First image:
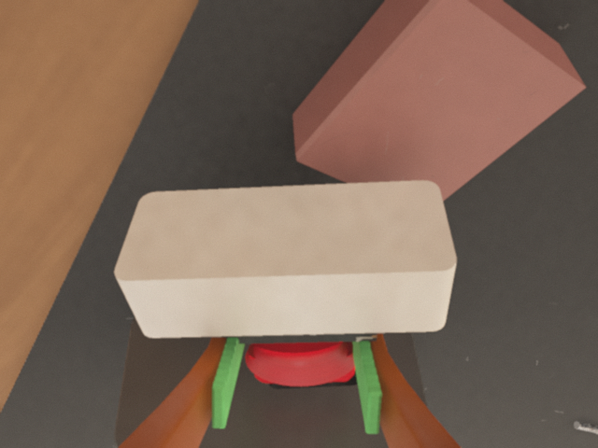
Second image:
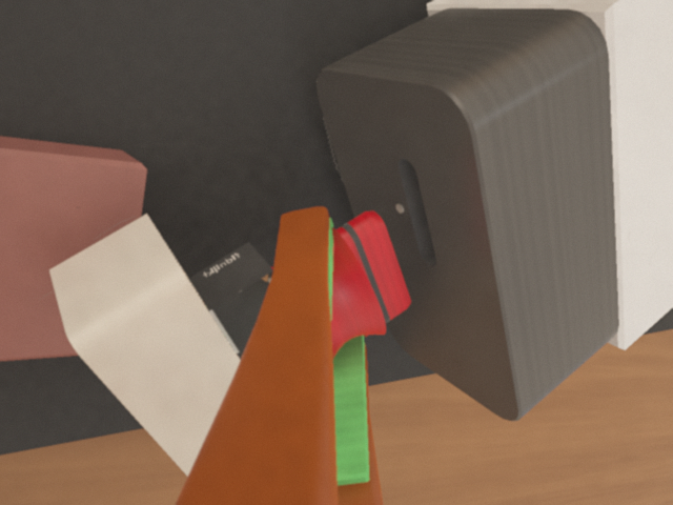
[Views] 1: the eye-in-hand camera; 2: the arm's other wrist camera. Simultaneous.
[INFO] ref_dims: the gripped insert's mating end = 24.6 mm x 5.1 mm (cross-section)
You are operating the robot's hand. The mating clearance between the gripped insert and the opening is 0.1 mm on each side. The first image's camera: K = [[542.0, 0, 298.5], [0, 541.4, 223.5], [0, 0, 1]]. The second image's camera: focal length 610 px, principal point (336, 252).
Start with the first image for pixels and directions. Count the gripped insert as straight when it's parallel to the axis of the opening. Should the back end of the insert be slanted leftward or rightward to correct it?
It should be slanted rightward.
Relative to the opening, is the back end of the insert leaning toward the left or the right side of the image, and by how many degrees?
Toward the left side, 6 degrees
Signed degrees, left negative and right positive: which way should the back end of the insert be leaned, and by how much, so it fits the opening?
+6°
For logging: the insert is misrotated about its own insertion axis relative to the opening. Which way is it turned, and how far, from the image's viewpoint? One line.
clockwise 4 degrees
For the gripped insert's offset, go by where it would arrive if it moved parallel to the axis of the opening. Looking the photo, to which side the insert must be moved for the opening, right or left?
Right
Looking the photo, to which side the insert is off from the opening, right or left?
Left
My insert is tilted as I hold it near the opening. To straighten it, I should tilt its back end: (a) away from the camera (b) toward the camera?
b
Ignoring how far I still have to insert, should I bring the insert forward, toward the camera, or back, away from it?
I should bring it back.
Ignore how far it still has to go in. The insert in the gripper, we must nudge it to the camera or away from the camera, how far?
Away from the camera, 3.7 mm.
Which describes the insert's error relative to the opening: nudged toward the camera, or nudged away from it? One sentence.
It's nudged toward the camera.
